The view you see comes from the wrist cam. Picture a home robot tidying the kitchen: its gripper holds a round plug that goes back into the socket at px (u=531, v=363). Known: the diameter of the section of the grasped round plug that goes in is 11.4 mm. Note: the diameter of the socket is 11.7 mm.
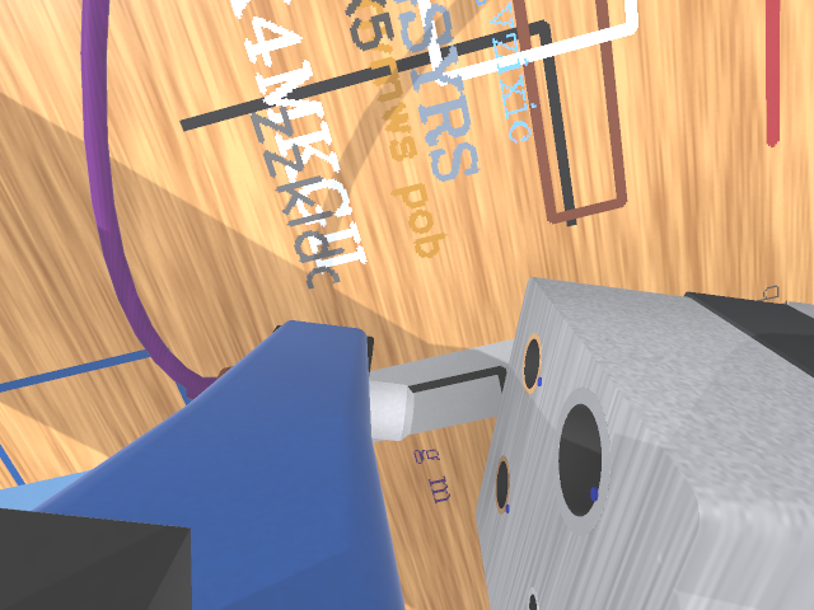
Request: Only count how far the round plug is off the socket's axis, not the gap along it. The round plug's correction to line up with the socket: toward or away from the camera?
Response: Away
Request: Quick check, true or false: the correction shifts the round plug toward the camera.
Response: False
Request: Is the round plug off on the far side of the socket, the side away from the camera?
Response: No
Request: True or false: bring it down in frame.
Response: False
